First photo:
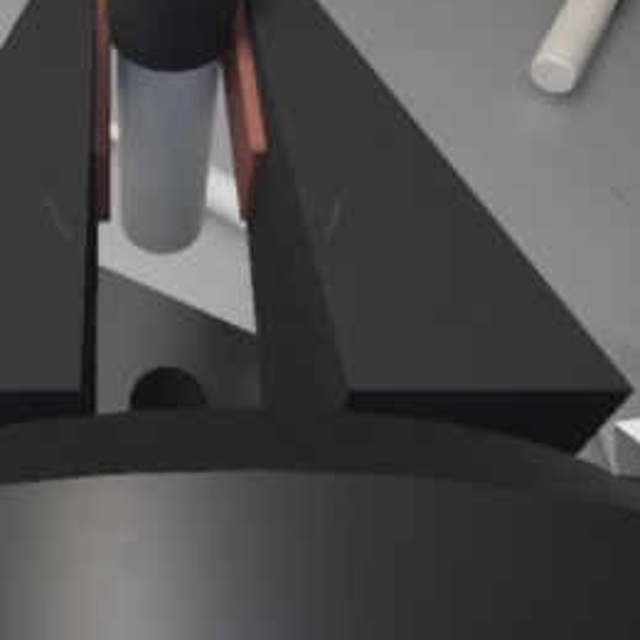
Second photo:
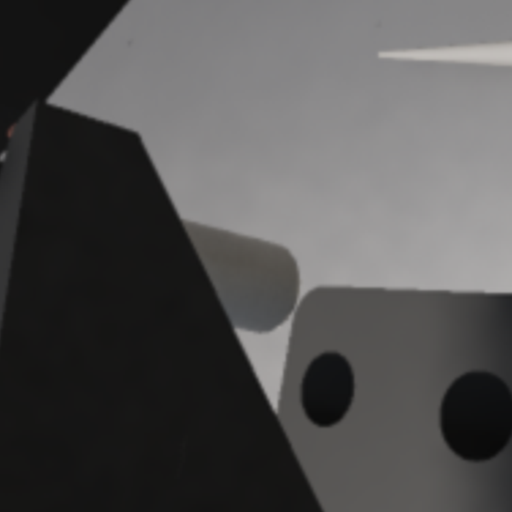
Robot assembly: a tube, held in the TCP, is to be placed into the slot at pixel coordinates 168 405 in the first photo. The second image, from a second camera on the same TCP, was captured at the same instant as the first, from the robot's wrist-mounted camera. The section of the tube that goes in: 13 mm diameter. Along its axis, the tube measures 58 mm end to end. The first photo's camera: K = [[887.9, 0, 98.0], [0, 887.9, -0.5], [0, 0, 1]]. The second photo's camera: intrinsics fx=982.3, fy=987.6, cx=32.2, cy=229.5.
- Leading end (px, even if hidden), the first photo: (161, 220)
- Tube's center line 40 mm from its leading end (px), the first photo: (168, 45)
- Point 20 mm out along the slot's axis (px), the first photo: (172, 350)
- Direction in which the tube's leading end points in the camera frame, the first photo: [0.03, 0.72, 0.70]
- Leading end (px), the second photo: (272, 289)
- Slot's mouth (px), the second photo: (476, 415)
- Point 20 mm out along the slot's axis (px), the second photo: (377, 393)
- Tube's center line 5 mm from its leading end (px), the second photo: (244, 282)
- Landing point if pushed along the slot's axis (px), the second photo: (448, 336)
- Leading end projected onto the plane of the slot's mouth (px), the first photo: (156, 330)
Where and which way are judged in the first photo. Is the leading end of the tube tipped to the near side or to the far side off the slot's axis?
Far side
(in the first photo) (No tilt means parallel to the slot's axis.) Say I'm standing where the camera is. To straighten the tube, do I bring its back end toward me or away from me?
Away
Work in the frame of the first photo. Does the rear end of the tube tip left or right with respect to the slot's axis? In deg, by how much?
0°
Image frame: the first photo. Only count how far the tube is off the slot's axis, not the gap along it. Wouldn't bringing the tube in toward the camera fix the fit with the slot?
Yes
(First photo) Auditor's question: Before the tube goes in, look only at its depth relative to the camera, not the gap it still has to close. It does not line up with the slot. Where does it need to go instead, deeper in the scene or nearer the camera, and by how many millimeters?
Nearer the camera, 13.3 mm
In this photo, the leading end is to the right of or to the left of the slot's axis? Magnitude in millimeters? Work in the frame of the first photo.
Left, 2.8 mm
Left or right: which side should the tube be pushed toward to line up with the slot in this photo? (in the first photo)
right
